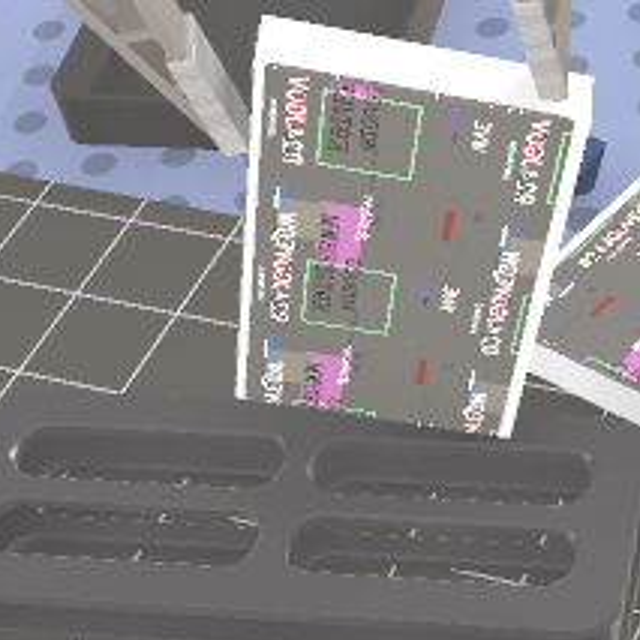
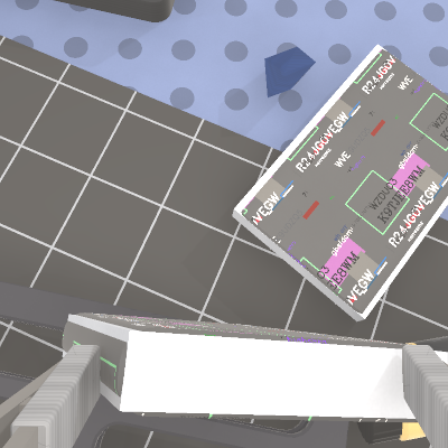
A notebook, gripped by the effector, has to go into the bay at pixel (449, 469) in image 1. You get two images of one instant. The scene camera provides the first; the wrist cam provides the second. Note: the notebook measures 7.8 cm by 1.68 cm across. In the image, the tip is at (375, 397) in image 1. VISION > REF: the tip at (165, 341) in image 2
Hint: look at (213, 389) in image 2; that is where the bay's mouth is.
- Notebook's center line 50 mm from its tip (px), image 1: (393, 274)
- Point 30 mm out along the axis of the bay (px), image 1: (432, 393)
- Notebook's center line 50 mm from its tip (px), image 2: (204, 352)
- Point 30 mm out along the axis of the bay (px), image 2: (216, 392)
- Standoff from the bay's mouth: 13.8 mm
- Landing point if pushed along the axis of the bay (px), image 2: (167, 343)
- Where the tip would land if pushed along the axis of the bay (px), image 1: (384, 431)
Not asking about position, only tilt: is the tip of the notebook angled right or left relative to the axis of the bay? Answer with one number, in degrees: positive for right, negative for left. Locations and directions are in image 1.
-15.1
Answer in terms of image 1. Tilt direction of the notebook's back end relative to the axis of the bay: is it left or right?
Right
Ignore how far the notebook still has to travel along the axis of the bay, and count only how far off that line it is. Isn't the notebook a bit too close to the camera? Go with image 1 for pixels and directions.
No
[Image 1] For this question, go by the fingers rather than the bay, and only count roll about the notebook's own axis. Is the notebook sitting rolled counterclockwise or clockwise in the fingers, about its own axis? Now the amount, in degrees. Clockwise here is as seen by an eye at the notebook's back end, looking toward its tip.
Clockwise, 4.7°
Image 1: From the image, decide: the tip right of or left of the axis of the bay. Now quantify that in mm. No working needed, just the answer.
Left, 15.6 mm
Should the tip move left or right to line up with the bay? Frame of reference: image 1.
Right
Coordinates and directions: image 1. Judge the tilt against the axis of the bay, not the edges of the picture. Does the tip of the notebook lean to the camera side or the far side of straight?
It leans to the far side, by 9.4°.
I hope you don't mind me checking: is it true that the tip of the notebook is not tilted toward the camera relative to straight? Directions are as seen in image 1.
Yes
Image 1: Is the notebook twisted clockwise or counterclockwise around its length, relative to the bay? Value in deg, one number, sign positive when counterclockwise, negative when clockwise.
7.7
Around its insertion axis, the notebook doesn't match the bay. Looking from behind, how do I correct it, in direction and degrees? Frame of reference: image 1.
Clockwise by 7.7°
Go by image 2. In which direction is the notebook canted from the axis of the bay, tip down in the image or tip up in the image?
Up
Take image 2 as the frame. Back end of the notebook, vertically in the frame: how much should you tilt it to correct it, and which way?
6.0°, up
